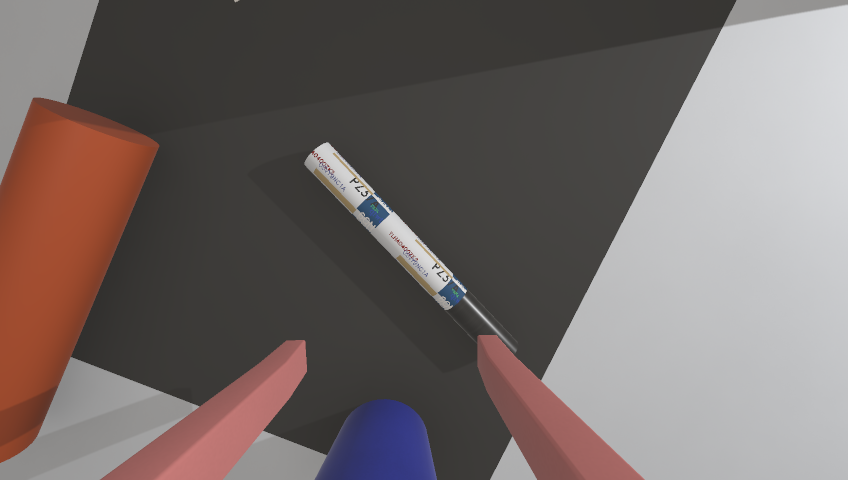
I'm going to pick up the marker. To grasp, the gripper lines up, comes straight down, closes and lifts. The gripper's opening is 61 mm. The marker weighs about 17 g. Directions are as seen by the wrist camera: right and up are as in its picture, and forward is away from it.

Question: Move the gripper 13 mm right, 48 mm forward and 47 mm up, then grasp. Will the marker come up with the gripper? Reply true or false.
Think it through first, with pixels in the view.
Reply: Open fingertips: (366, 228) and (487, 226)
Their height above the table: 9 mm
Way in: a finger hits the marker at (363, 218).
Answer: false

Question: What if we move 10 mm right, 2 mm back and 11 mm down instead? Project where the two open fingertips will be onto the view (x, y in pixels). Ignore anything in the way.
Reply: (333, 390) and (506, 385)

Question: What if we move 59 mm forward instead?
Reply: (345, 318) and (459, 315)
